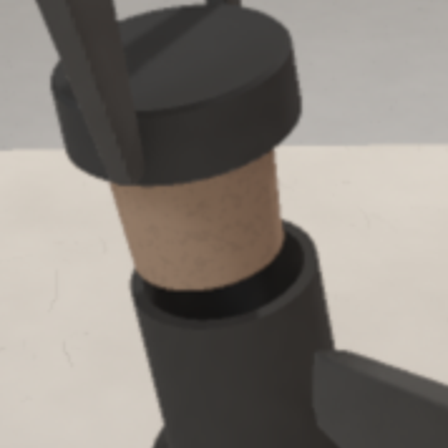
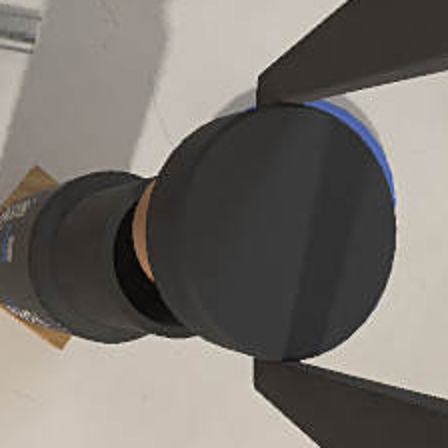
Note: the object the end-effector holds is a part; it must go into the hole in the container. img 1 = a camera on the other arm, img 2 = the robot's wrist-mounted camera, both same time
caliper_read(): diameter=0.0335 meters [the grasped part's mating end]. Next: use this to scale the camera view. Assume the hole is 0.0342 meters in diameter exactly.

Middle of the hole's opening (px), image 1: [223, 268]
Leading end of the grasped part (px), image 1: [207, 245]
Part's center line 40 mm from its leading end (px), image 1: [173, 70]
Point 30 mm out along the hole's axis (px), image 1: [196, 146]
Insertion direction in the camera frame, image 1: [0.17, 0.88, 0.45]
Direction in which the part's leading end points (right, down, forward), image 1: [0.16, 0.90, 0.41]
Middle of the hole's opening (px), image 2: [180, 255]
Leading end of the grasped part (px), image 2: [196, 231]
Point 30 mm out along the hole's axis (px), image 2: [239, 254]
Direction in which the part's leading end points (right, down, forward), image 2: [-0.44, 0.00, 0.90]
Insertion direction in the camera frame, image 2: [-0.44, 0.04, 0.90]
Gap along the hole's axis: 10 mm
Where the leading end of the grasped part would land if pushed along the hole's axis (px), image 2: [179, 232]
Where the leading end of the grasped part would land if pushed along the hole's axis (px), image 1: [216, 284]
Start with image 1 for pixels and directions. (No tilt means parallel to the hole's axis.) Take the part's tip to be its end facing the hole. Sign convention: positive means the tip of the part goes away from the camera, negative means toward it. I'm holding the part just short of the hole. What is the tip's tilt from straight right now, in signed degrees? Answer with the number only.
-2
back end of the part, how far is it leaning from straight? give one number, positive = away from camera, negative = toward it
+2°
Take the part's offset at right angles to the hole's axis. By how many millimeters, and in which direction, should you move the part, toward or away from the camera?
5 mm away from the camera
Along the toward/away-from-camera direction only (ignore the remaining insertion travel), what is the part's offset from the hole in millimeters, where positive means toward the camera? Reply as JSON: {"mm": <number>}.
{"mm": 5}
